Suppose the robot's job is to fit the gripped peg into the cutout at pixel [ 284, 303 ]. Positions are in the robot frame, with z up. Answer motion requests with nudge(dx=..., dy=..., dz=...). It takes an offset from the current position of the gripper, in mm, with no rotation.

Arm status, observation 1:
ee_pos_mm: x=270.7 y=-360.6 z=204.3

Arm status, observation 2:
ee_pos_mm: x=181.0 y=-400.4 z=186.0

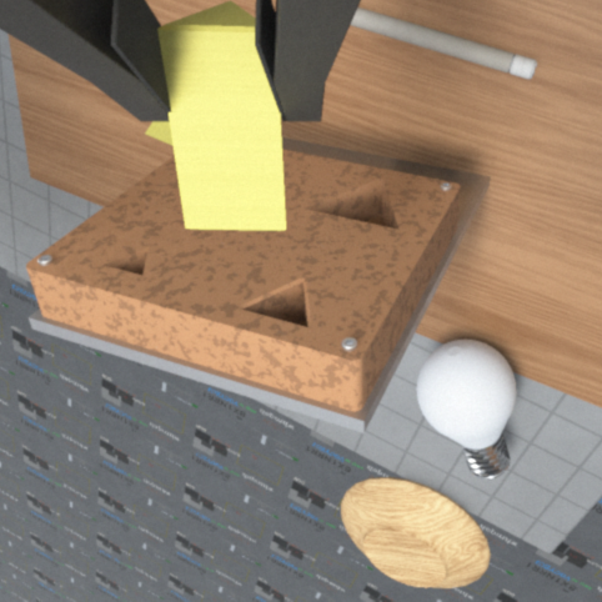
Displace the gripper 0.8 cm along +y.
nudge(dx=0.0, dy=8.0, dz=0.0)
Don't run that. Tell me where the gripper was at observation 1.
x=270.7 y=-360.6 z=204.3
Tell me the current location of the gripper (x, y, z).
x=181.0 y=-400.4 z=186.0
